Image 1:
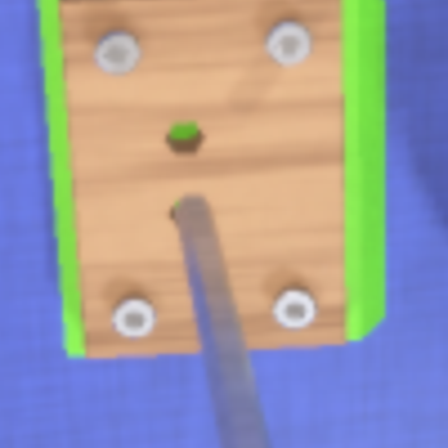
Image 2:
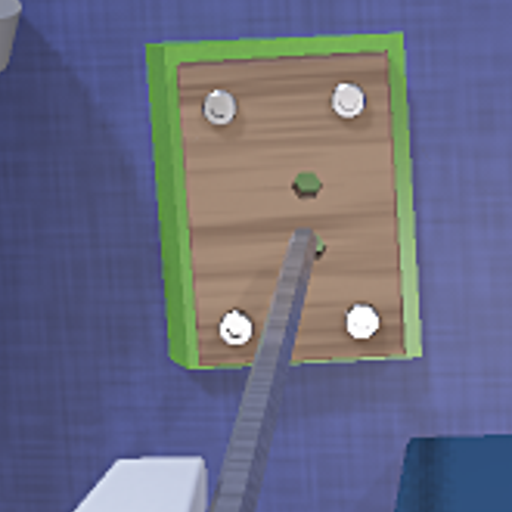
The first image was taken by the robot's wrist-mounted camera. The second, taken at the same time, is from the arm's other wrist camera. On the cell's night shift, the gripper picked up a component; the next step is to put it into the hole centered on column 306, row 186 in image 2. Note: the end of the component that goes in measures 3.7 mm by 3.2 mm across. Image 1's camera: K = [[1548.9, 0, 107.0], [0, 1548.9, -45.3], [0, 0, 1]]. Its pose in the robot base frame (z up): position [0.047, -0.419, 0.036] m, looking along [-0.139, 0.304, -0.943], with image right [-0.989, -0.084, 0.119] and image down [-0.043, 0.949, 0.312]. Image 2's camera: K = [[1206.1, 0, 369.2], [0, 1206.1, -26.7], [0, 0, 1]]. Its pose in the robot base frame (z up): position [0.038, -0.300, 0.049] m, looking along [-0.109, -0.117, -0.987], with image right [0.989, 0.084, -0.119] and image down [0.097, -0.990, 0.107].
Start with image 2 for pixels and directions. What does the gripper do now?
Swing the component's back end 3.2 deg nearer to the camera, pivoting on its leading end. Twist it 3.4 deg anticlockwise, as seen from its back end. Move the component 1 mm to the left and 5 mm nearer to the camera. Then guide it straight in.
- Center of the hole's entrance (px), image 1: (188, 213)
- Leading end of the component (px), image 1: (192, 208)
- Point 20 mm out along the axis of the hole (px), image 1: (201, 320)
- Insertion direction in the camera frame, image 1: [-0.01, -0.32, 0.95]
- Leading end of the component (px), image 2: (304, 239)
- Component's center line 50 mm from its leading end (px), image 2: (246, 457)
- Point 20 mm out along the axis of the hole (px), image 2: (296, 234)
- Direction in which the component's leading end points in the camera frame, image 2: [0.04, -0.15, 0.99]
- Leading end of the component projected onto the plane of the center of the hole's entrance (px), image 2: (307, 220)
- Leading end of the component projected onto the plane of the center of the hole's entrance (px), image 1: (188, 172)
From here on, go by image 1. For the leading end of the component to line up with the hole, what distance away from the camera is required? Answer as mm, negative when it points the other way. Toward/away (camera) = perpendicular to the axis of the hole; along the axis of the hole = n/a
5
